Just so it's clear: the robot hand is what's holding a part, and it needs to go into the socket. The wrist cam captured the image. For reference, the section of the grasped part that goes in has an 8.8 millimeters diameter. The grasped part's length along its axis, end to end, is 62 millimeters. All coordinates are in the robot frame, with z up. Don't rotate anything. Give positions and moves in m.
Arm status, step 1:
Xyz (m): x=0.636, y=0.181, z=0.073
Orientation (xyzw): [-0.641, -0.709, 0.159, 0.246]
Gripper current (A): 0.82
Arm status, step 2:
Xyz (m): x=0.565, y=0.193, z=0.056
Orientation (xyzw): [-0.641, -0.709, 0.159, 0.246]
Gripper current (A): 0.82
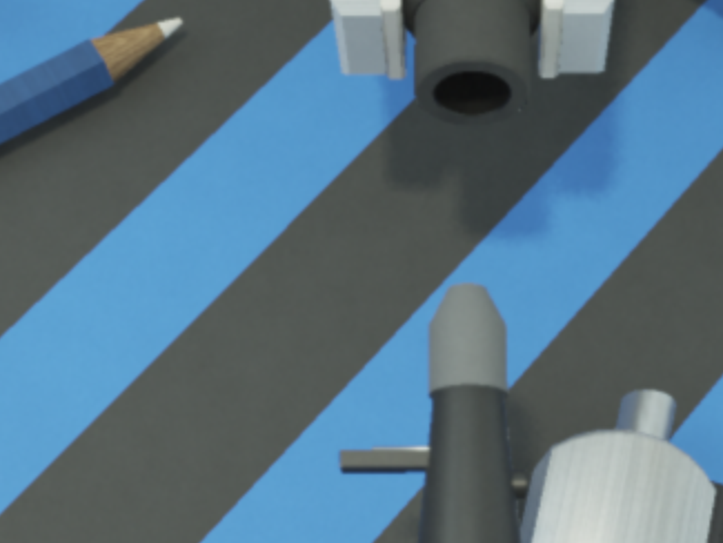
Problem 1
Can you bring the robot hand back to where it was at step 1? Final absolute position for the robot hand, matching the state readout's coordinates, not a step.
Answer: x=0.636, y=0.181, z=0.073

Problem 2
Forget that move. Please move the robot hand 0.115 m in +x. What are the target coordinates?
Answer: x=0.680, y=0.193, z=0.056
